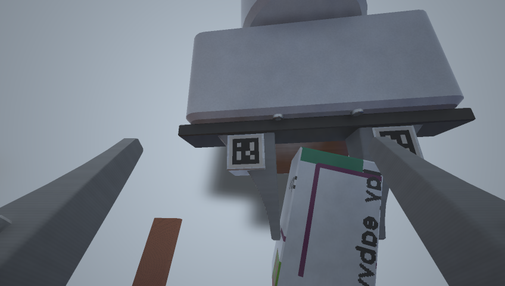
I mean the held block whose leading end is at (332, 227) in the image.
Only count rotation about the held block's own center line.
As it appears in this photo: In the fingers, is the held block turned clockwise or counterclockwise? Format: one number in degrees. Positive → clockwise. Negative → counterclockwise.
15
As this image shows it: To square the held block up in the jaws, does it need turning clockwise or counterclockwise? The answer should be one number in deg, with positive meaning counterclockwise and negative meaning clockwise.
15
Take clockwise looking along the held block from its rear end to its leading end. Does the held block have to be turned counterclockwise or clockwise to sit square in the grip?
clockwise
